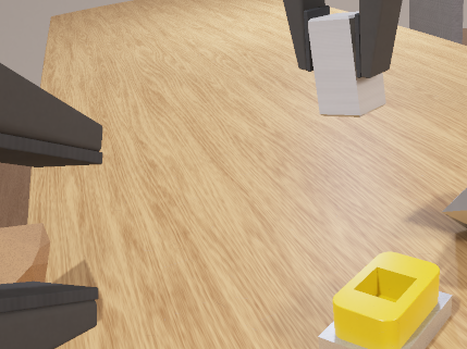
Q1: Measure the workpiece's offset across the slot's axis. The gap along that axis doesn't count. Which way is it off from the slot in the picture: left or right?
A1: Left

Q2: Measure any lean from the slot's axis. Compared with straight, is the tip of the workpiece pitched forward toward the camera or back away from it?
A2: The tip is pitched forward toward the camera.

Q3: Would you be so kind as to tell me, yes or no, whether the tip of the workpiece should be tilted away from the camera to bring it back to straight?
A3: Yes

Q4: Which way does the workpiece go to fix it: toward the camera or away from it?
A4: Away from the camera, 10.2 mm.

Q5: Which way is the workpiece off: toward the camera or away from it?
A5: Toward the camera, 10.2 mm.

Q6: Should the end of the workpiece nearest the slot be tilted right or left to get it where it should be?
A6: left

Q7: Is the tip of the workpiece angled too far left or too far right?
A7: Too far right
